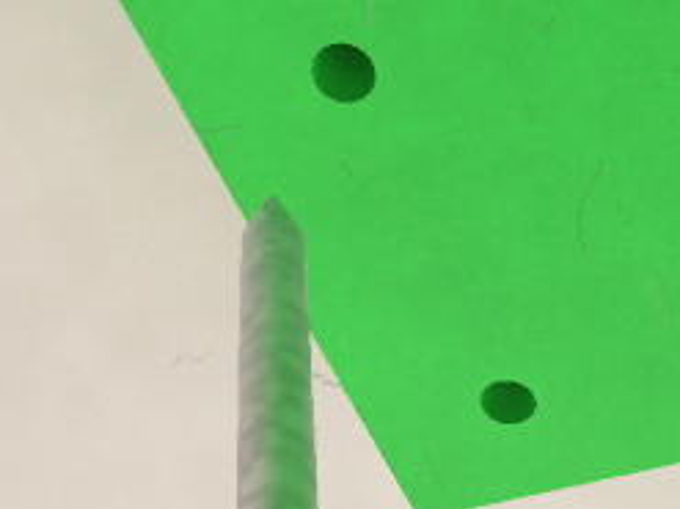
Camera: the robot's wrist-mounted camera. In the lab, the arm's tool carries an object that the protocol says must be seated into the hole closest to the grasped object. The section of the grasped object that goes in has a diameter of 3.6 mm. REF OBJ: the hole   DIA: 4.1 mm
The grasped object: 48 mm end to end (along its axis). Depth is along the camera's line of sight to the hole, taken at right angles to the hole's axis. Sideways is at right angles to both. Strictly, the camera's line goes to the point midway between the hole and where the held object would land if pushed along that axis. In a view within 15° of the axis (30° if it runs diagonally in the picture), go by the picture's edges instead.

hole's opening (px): (343, 73)
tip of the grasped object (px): (272, 197)
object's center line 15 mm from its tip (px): (274, 336)
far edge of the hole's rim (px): (332, 99)
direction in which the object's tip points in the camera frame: [-0.09, -0.61, 0.79]
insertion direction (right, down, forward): [0.15, -0.66, 0.73]
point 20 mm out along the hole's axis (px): (273, 252)
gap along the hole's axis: 11 mm
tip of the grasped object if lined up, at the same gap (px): (307, 165)
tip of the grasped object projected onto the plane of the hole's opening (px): (310, 104)
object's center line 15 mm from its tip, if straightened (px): (207, 353)
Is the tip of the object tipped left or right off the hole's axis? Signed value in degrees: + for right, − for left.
-11
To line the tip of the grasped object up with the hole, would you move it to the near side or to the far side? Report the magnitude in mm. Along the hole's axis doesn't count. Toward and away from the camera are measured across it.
near side, 3 mm
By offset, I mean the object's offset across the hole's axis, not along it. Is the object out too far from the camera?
Yes
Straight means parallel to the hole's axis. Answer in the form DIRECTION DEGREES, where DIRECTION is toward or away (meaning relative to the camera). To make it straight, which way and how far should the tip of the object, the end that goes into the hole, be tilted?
toward 9
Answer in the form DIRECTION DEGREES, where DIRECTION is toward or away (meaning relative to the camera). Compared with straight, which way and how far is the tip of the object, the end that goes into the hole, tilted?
away 9
